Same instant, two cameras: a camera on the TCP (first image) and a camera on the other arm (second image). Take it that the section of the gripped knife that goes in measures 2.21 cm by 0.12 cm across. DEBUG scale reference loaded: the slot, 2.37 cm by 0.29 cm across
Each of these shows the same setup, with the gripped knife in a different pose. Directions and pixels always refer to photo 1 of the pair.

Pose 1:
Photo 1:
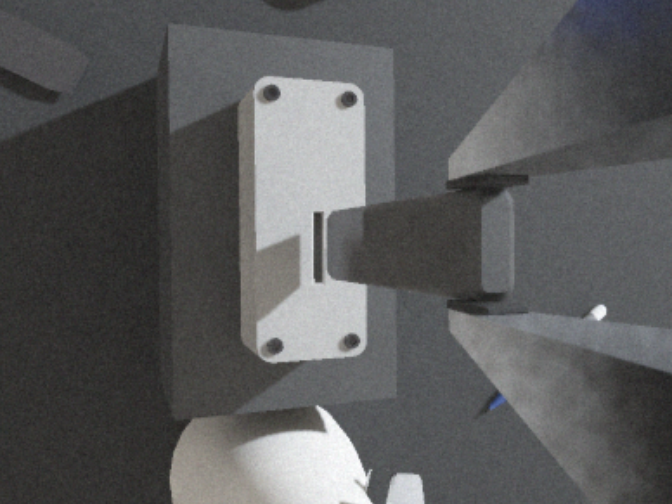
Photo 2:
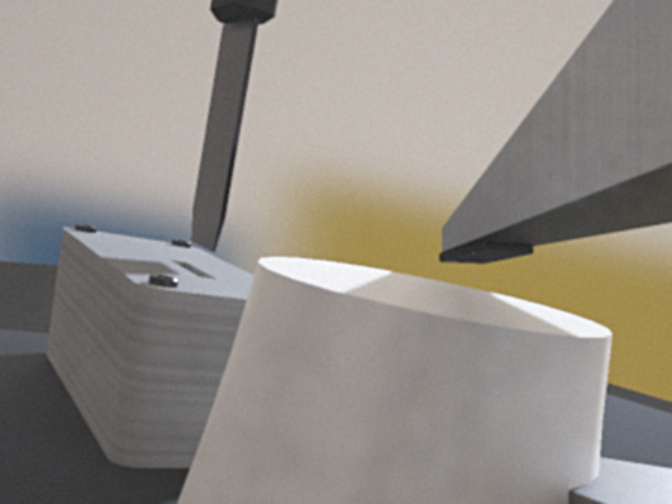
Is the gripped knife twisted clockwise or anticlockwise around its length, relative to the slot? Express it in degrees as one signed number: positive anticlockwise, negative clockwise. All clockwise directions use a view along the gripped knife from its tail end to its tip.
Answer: 0
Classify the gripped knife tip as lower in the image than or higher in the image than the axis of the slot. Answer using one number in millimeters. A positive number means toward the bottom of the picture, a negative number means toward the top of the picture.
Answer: -0.9
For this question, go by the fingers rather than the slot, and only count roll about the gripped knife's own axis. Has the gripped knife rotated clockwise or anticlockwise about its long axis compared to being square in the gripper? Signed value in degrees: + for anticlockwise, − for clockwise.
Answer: 0
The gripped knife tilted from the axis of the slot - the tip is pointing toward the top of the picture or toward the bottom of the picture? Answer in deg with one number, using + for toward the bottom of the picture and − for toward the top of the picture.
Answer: 0
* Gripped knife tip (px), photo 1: [327, 245]
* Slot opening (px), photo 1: [318, 248]

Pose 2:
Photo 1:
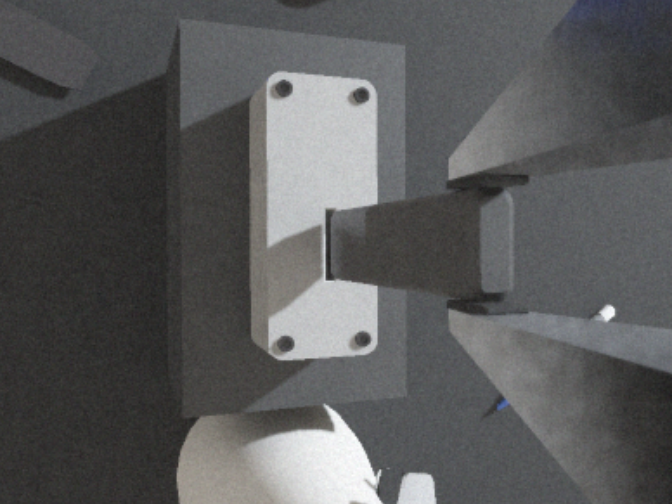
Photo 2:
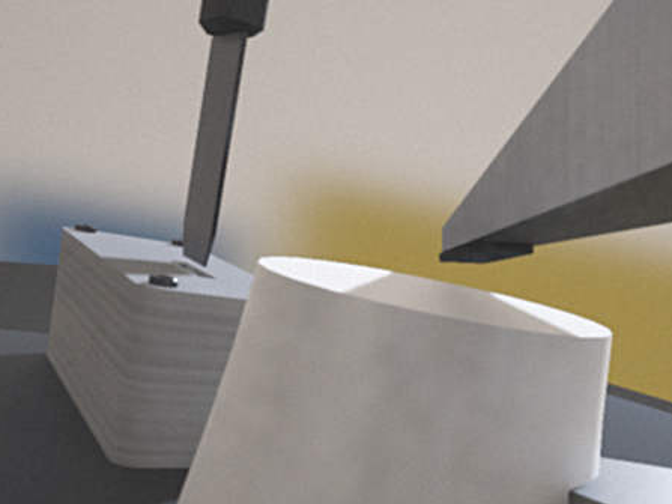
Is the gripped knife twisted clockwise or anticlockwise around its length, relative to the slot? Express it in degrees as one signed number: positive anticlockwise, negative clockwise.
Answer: 0
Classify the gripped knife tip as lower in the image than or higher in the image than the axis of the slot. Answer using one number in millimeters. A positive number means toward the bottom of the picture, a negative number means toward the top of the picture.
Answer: 0.0
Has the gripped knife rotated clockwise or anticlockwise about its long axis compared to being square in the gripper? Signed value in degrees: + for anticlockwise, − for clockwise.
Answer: 0
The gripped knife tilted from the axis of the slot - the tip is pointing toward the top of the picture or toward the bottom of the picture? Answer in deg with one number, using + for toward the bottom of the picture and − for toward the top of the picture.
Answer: 0
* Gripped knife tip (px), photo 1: [331, 245]
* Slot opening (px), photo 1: [329, 245]

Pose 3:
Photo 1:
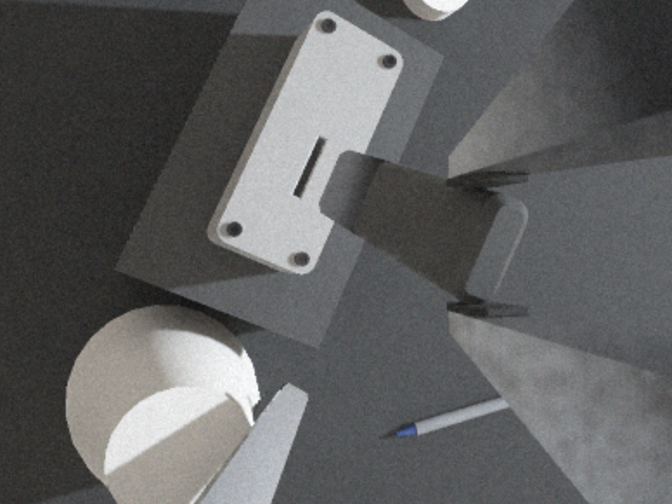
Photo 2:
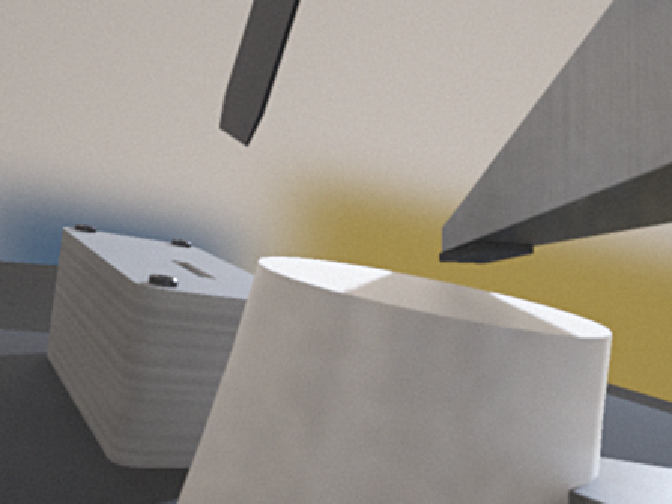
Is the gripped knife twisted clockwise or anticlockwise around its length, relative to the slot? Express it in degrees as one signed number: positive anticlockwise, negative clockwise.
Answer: 3
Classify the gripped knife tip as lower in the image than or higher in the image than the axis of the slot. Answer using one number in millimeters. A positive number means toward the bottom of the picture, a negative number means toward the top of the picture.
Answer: 7.0
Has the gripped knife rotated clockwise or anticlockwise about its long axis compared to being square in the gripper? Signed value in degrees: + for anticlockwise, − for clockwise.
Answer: -21
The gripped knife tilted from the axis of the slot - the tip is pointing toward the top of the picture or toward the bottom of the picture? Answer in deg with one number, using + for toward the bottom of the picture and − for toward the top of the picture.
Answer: -11
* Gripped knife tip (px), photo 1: [329, 179]
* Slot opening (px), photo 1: [309, 167]

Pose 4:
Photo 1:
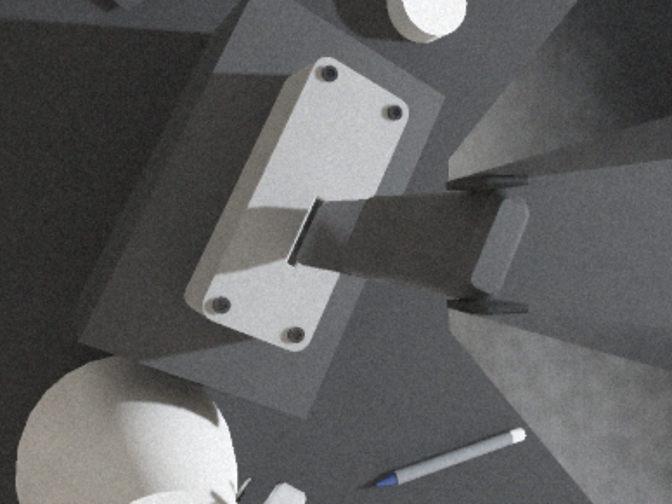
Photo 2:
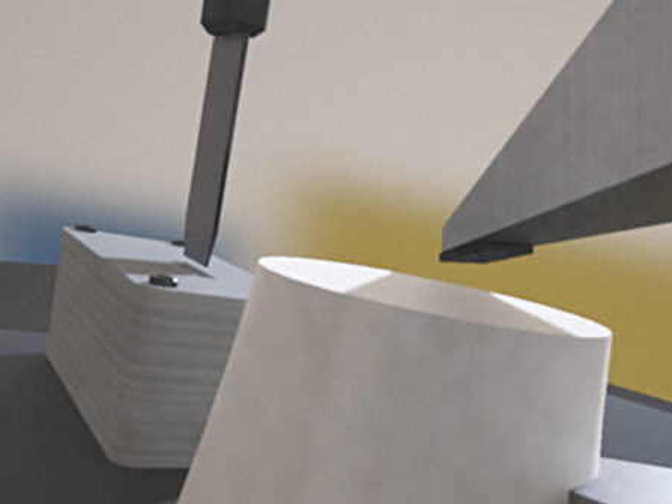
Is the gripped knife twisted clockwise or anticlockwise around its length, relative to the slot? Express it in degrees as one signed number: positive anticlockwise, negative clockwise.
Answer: 0
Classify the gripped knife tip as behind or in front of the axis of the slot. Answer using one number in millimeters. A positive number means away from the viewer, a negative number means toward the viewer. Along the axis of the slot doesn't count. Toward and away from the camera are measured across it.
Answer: 0.3
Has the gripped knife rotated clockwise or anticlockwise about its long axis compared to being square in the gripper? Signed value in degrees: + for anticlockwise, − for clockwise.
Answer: -25
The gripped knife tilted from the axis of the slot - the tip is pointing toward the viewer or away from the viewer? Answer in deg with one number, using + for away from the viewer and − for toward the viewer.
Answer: 0
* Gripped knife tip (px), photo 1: [308, 232]
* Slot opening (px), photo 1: [305, 232]

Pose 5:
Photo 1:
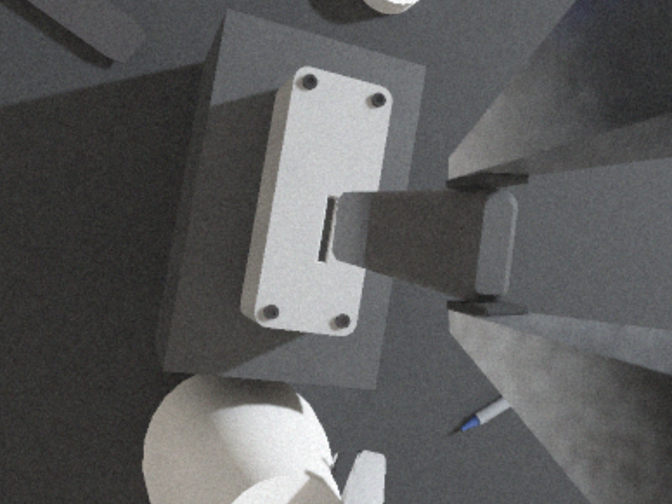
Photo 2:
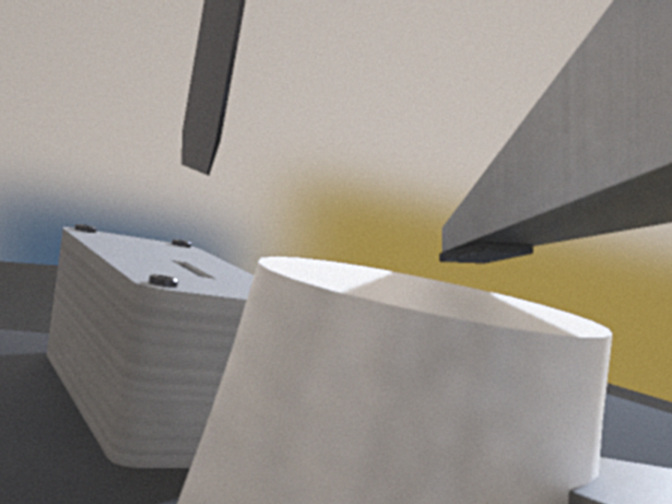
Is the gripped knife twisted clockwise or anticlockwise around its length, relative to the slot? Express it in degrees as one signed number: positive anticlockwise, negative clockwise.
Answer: 4
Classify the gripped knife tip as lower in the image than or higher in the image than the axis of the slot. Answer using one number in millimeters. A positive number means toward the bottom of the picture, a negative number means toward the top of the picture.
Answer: -0.9
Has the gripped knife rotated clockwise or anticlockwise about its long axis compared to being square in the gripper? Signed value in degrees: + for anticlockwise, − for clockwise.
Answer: -6
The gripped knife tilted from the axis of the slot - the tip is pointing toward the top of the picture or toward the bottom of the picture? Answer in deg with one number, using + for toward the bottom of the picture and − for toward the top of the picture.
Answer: -3
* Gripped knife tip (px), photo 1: [335, 225]
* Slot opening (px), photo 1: [326, 229]

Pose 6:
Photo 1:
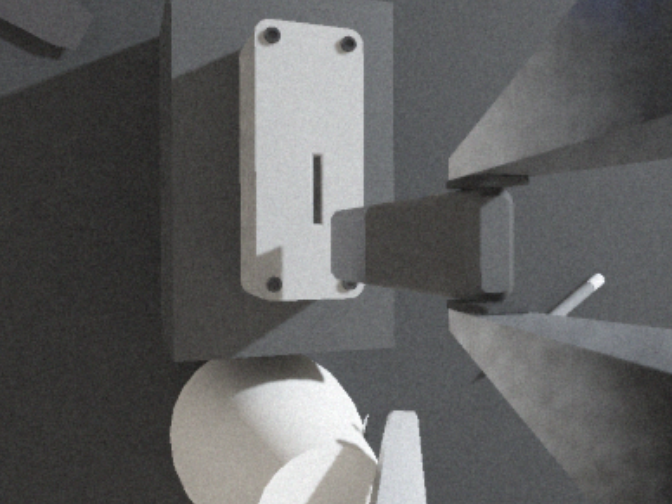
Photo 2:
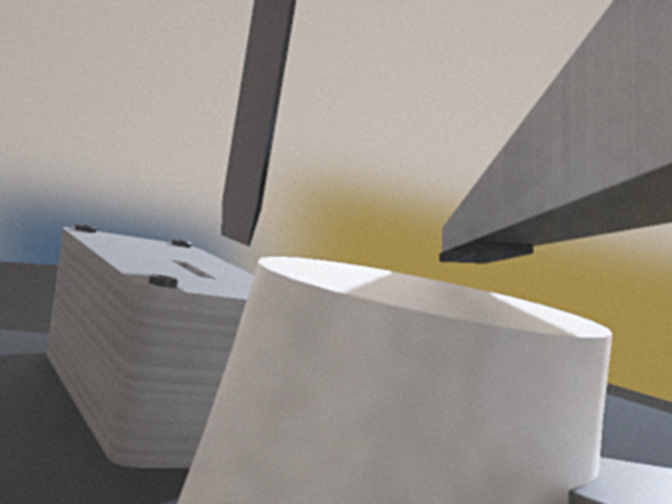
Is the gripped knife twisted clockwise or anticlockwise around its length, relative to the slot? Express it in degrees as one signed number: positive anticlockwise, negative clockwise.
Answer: 0
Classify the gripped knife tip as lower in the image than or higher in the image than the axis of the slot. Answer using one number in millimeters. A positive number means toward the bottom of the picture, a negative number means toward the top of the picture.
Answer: 19.0
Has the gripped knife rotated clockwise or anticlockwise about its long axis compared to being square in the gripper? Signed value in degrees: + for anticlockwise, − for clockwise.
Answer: 0
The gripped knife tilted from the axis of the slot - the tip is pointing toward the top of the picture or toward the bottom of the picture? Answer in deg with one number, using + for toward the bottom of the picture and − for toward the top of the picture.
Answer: 0
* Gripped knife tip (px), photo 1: [331, 245]
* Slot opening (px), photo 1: [317, 189]
